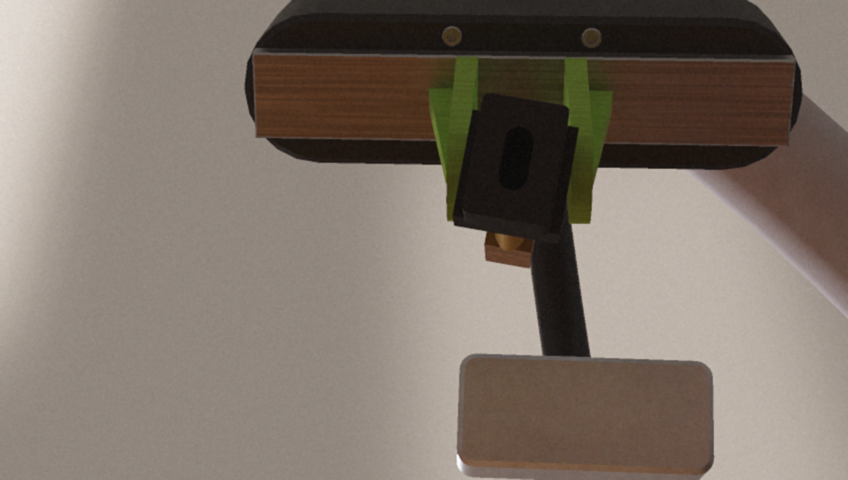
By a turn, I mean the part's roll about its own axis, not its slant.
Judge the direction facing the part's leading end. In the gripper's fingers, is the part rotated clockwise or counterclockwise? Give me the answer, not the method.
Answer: clockwise

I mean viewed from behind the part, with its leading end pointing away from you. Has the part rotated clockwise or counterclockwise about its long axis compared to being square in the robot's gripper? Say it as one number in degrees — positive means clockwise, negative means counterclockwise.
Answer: -9.0

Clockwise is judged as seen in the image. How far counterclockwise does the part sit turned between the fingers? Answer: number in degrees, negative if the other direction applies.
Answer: -9.0
